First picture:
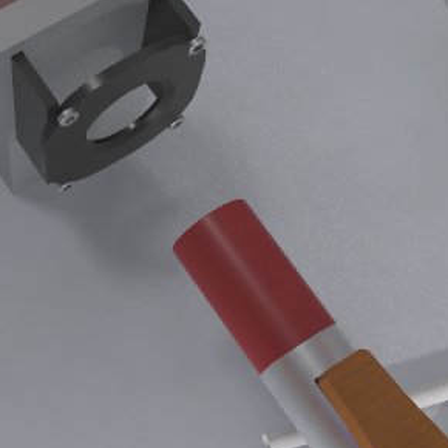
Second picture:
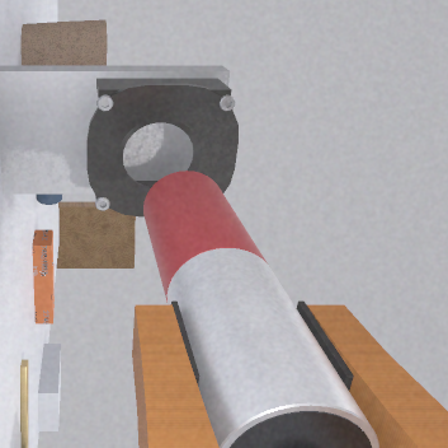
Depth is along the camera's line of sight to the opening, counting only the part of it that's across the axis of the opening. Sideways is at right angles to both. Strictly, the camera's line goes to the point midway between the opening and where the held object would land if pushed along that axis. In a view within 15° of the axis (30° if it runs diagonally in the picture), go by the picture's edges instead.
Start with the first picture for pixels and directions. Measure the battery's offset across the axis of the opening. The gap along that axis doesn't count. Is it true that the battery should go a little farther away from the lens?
Yes
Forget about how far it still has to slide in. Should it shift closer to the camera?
No
